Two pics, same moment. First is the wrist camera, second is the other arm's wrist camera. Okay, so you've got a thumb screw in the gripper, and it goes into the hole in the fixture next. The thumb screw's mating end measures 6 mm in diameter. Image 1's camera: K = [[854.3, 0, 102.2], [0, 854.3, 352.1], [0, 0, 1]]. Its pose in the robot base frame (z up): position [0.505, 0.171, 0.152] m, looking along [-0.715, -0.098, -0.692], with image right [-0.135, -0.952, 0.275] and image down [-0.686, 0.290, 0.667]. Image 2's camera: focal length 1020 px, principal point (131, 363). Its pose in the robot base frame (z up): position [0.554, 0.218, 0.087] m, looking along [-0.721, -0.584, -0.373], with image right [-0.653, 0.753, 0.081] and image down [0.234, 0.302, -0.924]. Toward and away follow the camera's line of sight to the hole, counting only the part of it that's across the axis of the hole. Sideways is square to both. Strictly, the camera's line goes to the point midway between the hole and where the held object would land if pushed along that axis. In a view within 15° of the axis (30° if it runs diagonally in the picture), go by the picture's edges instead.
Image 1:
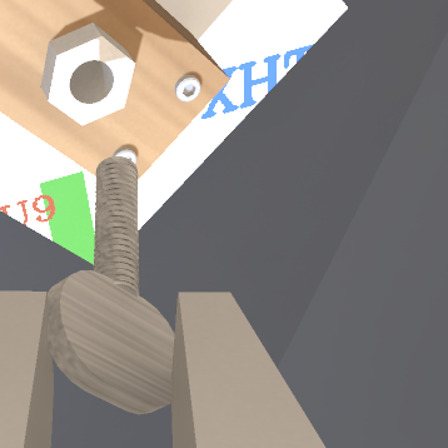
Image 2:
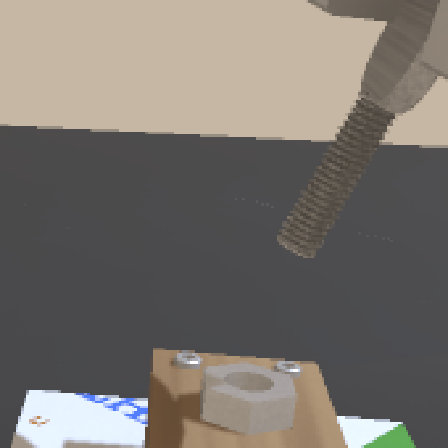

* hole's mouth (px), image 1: (91, 82)
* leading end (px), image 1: (117, 170)
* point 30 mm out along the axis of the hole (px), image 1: (153, 186)
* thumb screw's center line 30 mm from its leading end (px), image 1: (115, 351)
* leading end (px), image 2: (294, 247)
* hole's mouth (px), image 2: (249, 381)
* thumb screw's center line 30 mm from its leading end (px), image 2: (416, 40)
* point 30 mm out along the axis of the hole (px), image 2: (277, 169)
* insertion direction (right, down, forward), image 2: [-0.08, 0.92, 0.37]
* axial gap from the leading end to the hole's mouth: 19.5 mm
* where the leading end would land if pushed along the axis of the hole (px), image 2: (275, 380)
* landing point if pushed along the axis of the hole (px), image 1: (81, 105)

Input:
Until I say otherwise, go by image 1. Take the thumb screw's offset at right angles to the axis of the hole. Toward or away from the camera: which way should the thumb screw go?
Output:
Toward the camera

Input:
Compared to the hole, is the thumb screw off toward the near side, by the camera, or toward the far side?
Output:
Toward the far side, 2.4 mm.

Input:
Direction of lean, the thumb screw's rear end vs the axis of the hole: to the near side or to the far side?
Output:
far side

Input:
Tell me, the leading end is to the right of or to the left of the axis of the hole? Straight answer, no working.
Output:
left

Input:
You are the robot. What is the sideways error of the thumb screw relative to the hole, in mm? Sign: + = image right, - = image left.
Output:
-3.2 mm

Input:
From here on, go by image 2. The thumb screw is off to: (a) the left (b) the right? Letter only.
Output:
b

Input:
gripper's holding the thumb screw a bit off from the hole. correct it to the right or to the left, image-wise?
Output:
to the left
